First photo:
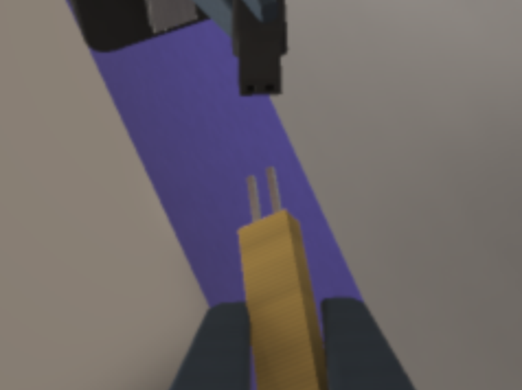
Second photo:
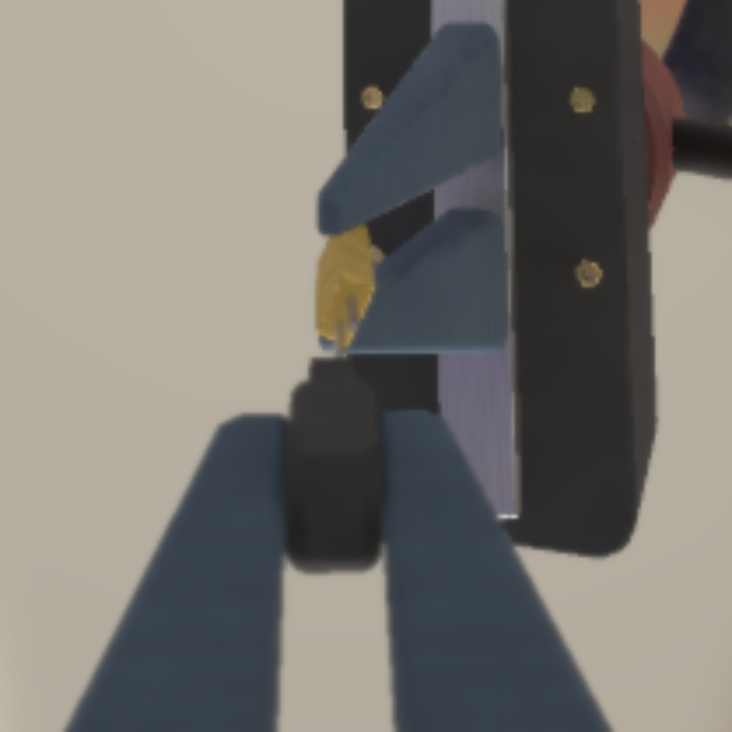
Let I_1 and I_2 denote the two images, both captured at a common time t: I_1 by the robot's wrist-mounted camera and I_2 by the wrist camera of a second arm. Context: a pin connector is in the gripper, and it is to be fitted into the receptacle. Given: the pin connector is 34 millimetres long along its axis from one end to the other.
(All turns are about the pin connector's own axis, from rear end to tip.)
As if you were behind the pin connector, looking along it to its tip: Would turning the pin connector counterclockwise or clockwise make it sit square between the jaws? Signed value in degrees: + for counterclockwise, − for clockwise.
-26
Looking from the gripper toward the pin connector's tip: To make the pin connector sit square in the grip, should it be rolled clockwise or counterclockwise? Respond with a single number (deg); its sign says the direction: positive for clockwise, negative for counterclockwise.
26
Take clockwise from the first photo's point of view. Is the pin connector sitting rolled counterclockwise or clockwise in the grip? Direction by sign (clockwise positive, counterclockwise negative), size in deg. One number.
-26
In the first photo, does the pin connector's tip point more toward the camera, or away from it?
away
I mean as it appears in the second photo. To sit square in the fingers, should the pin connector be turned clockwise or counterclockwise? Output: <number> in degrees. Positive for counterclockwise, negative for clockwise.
26
